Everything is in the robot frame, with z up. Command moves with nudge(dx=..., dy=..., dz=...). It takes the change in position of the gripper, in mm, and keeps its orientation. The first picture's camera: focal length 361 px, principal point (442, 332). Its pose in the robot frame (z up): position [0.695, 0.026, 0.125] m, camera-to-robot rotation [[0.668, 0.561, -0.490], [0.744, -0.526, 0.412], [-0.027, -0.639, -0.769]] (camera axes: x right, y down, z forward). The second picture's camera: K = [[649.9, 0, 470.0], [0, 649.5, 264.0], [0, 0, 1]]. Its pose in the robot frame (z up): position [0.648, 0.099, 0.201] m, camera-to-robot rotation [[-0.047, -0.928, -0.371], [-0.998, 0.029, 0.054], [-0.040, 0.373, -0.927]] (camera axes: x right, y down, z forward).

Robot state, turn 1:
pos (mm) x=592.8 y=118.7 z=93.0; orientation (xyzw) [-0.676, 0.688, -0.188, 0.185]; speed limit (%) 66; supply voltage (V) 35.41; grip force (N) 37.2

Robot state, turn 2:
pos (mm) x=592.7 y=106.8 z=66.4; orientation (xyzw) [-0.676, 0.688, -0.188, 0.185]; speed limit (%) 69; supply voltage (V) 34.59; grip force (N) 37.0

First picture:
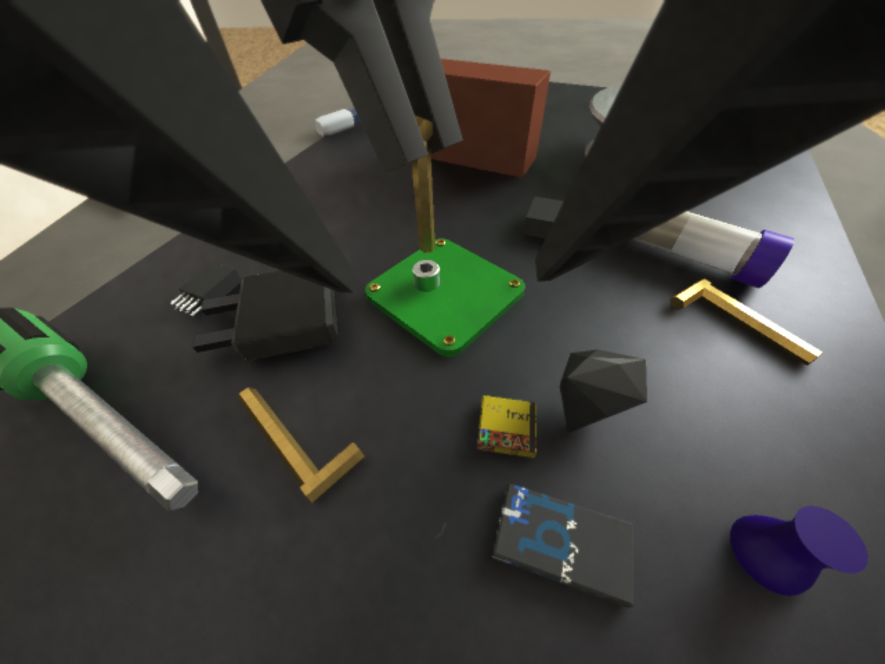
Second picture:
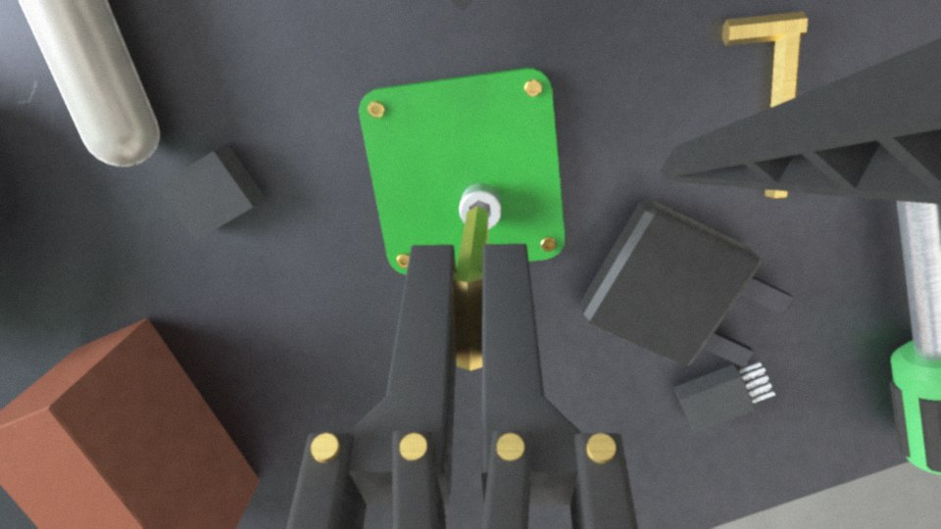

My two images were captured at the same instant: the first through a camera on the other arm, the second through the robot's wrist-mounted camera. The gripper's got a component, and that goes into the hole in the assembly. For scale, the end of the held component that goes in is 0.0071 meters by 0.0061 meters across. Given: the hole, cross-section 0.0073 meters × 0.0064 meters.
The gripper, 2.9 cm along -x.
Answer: nudge(dx=-29.0, dy=0.0, dz=0.0)

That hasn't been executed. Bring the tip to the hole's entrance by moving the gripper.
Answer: nudge(dx=-2.0, dy=-0.2, dz=-11.7)

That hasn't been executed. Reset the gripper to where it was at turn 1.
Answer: nudge(dx=0.1, dy=11.9, dz=26.6)
